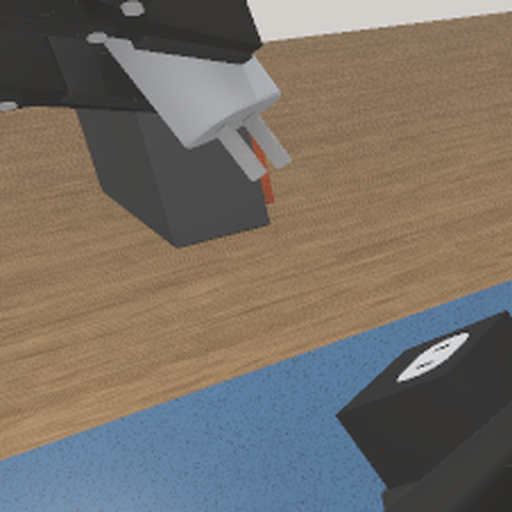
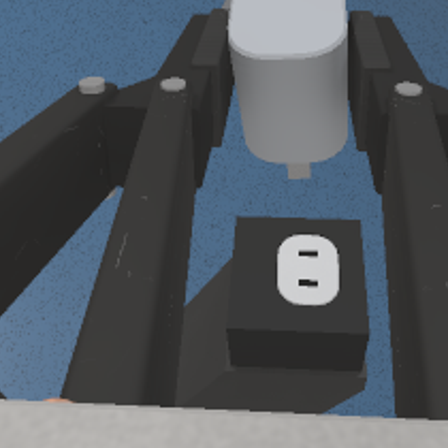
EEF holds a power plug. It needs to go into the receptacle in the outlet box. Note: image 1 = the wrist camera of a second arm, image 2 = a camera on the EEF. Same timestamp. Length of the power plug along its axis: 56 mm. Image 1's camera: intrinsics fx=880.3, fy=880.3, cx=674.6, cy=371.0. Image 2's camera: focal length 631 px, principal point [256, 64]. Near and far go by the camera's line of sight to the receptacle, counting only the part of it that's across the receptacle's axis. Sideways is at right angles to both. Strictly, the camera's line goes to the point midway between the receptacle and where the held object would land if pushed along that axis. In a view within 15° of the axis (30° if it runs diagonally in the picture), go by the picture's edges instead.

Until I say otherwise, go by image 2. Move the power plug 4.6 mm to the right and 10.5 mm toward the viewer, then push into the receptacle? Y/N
No. That move goes the wrong way. Tilt the power plug's back end 4 degrees to the right, pivoting on its tip. Move the power plug 4.6 mm to the right and 10.5 mm away from the viewer. Then push it straight in.

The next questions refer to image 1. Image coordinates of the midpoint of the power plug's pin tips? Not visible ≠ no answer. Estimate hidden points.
[273, 171]

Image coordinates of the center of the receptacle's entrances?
[433, 356]

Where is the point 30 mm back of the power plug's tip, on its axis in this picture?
[209, 86]

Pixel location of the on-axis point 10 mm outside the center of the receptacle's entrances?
[418, 332]

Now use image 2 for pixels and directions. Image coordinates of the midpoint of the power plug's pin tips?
[299, 159]

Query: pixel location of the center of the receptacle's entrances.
[308, 268]

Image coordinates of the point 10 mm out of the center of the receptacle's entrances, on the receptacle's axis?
[308, 254]

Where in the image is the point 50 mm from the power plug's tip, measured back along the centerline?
[288, 29]

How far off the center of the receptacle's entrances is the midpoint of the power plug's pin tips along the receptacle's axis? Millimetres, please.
79.0 mm

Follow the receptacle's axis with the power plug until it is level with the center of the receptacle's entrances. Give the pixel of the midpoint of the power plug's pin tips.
[294, 292]

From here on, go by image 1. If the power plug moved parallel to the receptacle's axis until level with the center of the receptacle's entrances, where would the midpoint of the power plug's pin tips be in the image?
[408, 374]
